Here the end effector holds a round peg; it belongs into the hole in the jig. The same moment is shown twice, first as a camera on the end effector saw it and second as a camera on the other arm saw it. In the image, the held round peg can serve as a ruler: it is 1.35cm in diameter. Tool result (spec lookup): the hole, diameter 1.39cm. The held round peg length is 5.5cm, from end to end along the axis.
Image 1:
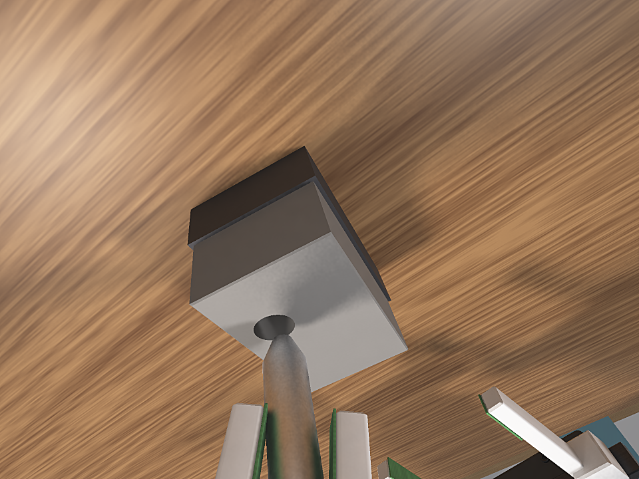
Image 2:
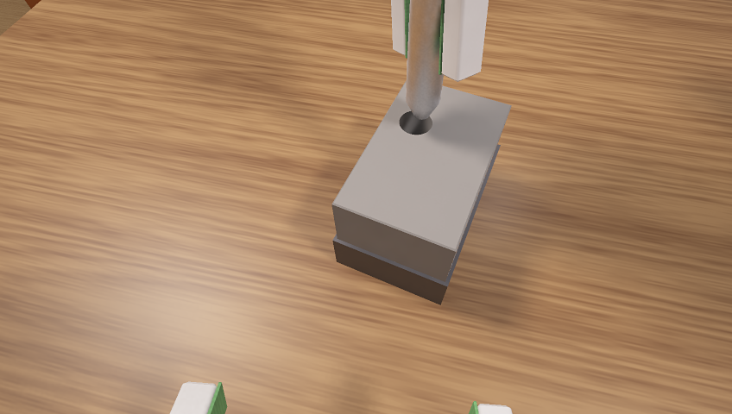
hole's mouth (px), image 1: (274, 327)
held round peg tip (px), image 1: (282, 340)
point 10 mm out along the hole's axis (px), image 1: (277, 353)
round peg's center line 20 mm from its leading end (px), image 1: (288, 400)
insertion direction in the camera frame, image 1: [-0.20, -0.65, 0.74]
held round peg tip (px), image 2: (421, 114)
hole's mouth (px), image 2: (415, 122)
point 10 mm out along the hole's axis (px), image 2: (417, 104)
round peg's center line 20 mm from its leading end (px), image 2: (425, 72)
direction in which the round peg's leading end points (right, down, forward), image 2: [0.04, 0.57, 0.82]
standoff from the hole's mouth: 6 mm
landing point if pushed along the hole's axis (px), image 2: (420, 124)
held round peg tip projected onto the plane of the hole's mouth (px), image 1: (280, 325)
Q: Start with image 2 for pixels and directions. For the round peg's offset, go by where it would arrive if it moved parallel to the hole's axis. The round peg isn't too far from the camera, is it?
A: No, it isn't.
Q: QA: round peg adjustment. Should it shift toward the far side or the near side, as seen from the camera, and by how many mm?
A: Far side, 1 mm
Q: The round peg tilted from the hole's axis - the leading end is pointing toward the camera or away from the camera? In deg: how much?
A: 2° toward
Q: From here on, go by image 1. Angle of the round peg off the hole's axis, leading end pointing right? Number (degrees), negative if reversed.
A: +2
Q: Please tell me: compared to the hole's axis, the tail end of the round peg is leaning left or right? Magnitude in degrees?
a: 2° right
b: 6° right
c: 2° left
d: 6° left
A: c
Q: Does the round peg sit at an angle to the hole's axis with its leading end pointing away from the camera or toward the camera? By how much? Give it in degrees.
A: 0°
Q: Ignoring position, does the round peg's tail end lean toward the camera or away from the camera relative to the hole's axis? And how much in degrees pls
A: 0°
